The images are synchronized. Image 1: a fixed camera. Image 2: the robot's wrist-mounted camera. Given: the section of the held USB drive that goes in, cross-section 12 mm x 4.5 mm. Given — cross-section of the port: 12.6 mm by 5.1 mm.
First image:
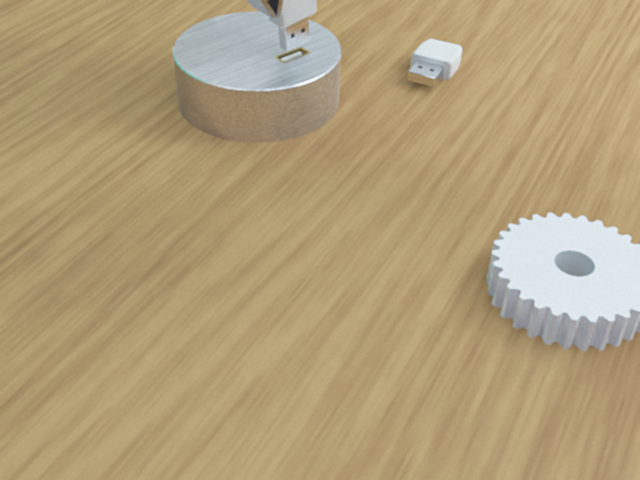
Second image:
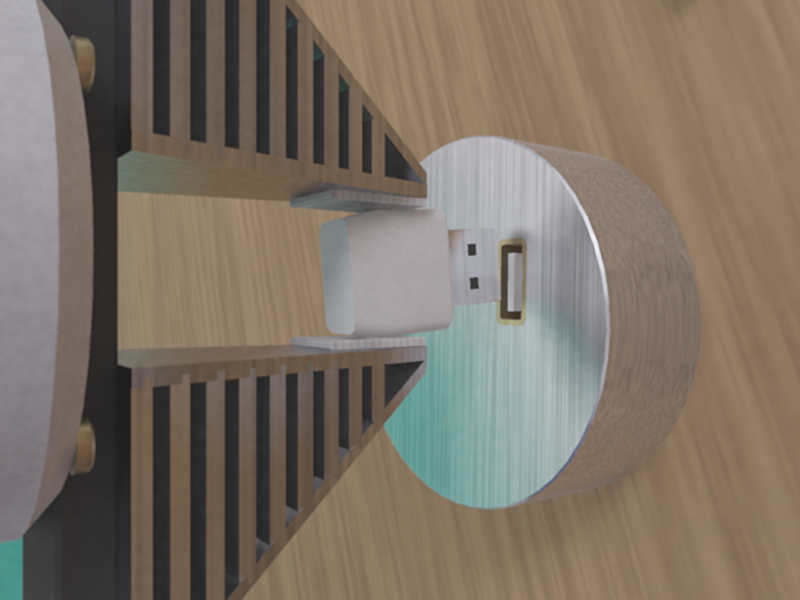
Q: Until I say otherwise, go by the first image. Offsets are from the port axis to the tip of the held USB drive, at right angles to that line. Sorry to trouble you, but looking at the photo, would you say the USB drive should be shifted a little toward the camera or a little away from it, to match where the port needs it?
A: toward

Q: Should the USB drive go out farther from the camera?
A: No

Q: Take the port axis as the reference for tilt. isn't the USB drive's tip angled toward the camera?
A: no

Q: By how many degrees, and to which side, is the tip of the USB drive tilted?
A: 4° to the right

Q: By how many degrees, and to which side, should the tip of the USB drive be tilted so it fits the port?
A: 4° to the left

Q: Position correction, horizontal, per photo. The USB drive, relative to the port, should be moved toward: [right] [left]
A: Left
